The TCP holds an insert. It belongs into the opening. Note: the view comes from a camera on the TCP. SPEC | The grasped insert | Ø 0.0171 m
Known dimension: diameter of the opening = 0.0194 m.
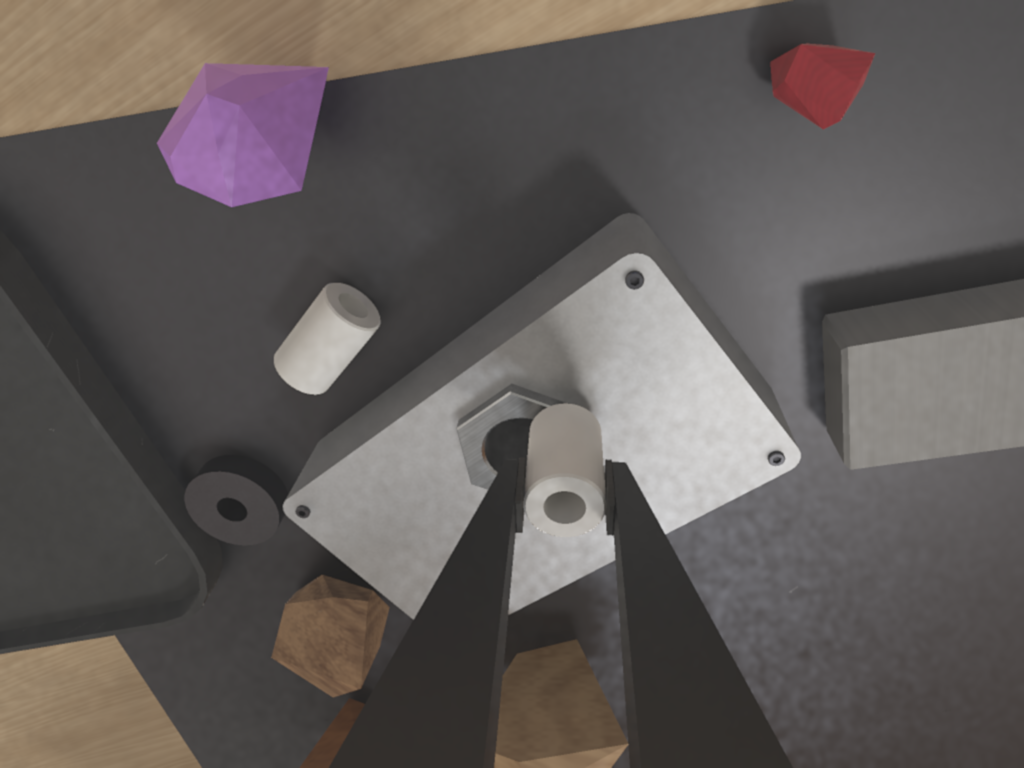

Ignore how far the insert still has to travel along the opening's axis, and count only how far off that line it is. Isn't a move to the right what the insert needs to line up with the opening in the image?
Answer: No
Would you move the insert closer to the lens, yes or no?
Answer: No
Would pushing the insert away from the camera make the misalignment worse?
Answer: No
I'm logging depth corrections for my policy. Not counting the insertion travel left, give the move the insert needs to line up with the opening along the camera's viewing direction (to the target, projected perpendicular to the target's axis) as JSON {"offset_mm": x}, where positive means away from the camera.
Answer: {"offset_mm": 7.6}
